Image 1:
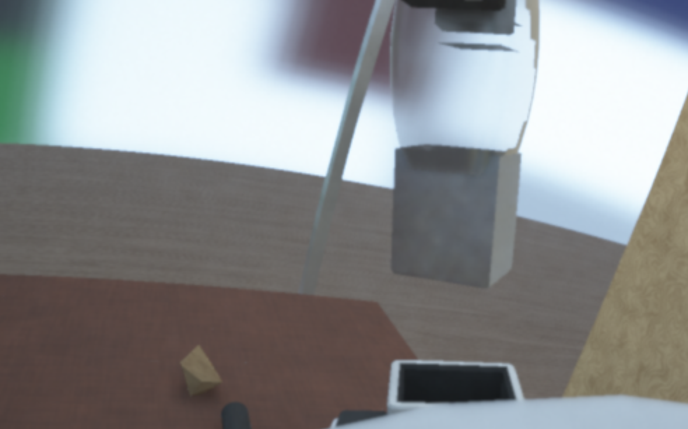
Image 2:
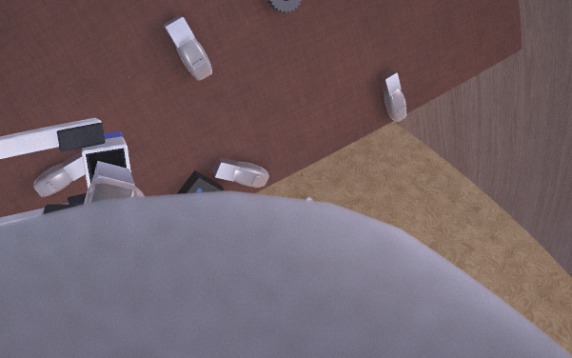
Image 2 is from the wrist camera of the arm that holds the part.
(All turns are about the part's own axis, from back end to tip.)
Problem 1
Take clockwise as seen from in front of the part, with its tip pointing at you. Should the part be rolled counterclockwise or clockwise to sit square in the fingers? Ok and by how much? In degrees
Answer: 14° clockwise
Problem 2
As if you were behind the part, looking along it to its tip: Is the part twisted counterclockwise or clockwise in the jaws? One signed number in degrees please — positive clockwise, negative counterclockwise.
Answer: 14
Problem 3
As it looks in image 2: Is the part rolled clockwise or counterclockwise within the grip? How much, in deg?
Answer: 14° clockwise
